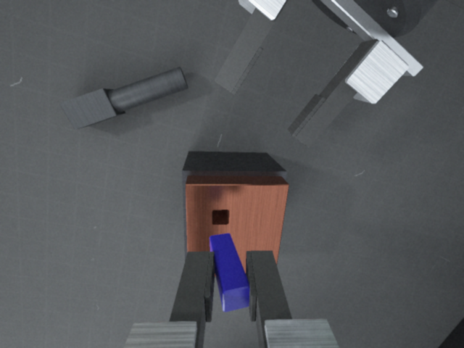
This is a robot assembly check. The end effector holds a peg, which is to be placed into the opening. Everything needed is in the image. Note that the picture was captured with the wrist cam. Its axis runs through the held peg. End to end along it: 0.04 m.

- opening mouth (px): (220, 217)
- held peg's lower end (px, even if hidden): (220, 242)
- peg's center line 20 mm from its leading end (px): (227, 266)
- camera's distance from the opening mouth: 16.9 cm
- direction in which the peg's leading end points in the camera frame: [-0.24, -0.35, 0.91]
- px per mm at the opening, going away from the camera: 1.1
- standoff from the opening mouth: 34 mm
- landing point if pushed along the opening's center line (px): (217, 213)
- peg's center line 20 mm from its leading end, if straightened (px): (222, 266)
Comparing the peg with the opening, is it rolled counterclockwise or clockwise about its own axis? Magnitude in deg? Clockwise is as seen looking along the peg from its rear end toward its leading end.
3° counterclockwise
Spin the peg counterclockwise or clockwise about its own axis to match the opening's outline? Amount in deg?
3° clockwise
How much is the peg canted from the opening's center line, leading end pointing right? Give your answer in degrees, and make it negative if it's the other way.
-7
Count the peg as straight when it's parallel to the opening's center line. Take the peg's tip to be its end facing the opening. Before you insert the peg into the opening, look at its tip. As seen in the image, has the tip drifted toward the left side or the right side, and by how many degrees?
The left side, 7 degrees
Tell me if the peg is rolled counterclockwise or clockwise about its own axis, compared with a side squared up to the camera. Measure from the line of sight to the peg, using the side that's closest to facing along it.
clockwise
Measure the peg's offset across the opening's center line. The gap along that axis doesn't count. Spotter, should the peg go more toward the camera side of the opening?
No
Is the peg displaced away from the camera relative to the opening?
No
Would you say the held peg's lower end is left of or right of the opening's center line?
left
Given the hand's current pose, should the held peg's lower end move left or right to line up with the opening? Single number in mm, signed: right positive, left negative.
+2
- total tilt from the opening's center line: 8°
